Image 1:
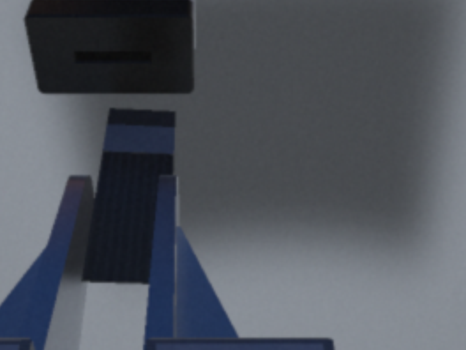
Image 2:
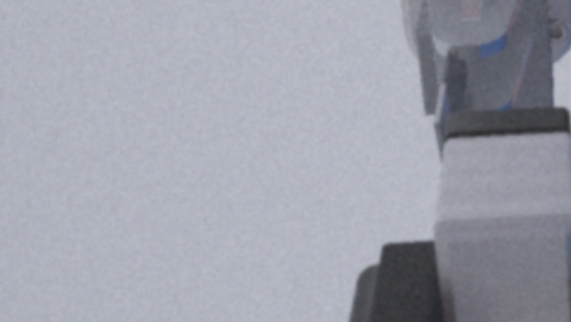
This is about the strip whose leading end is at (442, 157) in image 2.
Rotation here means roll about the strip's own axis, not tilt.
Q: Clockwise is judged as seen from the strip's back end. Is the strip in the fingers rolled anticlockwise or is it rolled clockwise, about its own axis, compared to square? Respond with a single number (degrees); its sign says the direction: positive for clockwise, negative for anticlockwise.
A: +4
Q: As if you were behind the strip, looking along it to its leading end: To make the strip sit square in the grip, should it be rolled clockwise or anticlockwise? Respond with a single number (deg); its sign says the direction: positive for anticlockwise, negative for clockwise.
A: +4
